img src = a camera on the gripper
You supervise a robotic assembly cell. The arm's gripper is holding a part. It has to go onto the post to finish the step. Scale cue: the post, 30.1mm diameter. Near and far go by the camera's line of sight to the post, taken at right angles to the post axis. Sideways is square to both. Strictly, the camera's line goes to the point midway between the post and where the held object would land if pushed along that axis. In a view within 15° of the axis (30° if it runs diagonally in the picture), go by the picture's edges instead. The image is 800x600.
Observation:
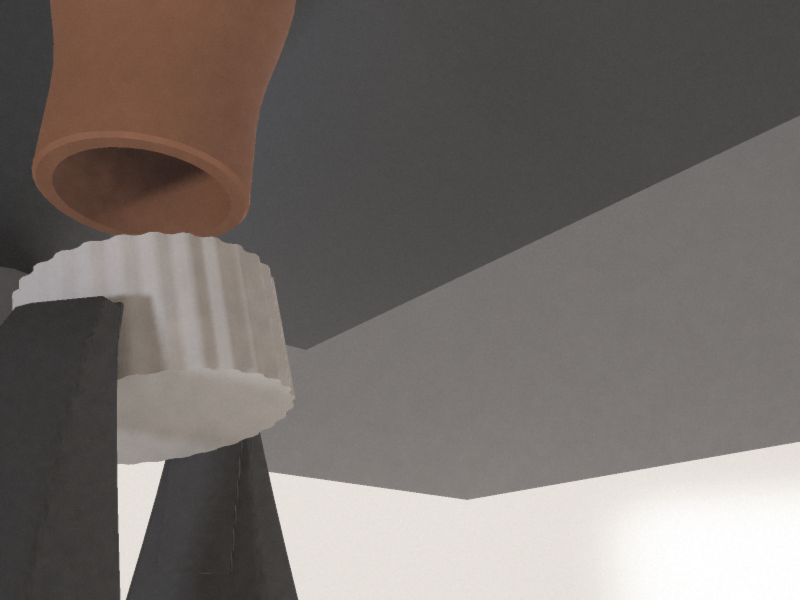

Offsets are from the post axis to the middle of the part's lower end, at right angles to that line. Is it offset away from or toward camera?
Away
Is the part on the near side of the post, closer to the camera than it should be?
No
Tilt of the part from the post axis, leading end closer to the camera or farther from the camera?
Farther
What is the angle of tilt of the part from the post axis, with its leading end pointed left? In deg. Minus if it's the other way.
11.6
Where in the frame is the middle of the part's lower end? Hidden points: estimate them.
[150, 299]
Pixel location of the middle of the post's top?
[144, 196]
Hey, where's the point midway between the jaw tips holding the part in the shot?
[155, 356]
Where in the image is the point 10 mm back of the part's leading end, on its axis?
[156, 363]
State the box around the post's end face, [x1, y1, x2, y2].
[35, 137, 245, 242]
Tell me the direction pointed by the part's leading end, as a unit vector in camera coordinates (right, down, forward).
[-0.23, -0.88, 0.42]
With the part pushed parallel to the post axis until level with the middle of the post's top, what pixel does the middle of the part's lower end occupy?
[162, 213]
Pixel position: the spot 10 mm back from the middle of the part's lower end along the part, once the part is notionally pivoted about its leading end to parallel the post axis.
[140, 365]
